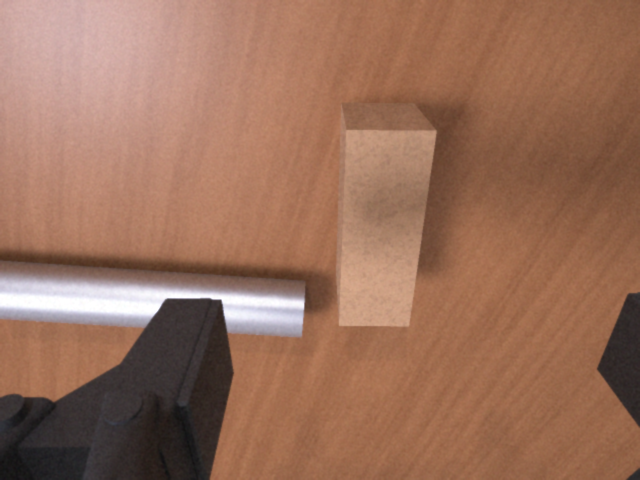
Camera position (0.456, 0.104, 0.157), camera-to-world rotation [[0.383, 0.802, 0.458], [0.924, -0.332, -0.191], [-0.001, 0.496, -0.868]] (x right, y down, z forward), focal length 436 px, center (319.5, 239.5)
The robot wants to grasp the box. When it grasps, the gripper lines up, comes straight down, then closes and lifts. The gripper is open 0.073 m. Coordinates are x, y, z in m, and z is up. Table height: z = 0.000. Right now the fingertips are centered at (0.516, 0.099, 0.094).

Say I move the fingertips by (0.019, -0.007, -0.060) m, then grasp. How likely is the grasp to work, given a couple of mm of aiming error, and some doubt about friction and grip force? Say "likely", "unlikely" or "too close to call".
too close to call

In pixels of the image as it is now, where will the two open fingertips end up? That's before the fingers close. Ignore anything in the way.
(270, 260) and (489, 257)
